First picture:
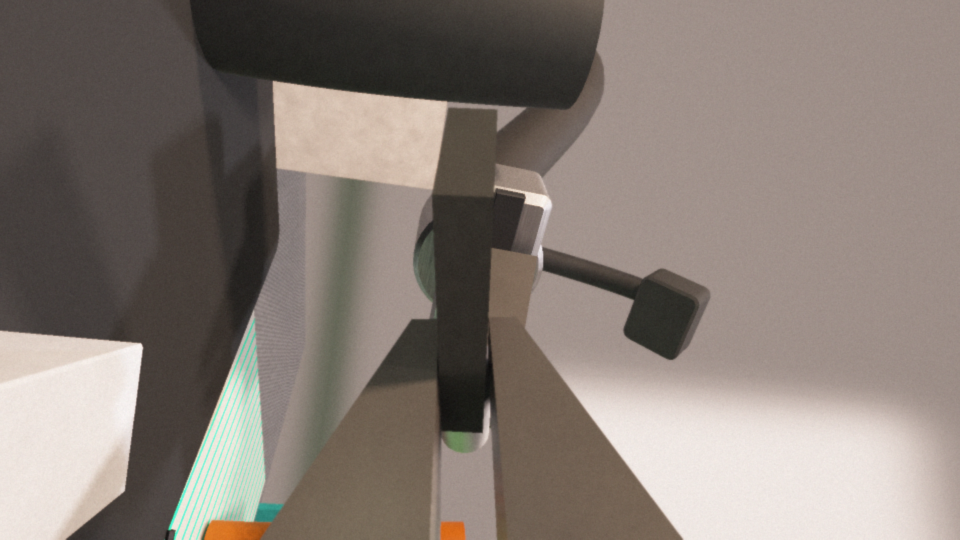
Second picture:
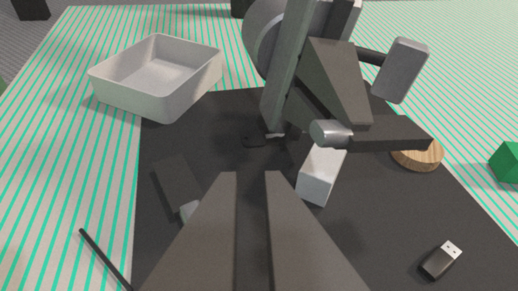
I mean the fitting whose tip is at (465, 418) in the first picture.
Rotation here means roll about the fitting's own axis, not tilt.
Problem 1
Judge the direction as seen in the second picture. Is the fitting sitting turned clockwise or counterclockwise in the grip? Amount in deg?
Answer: counterclockwise, 4.5°
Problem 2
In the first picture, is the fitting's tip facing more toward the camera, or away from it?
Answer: away
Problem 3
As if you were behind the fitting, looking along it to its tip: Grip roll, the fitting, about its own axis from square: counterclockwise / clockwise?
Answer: clockwise
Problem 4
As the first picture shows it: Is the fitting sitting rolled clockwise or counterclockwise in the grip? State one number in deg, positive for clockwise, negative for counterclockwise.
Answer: 4.5
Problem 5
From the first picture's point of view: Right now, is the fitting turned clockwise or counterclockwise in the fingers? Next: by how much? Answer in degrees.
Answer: clockwise, 4.5°
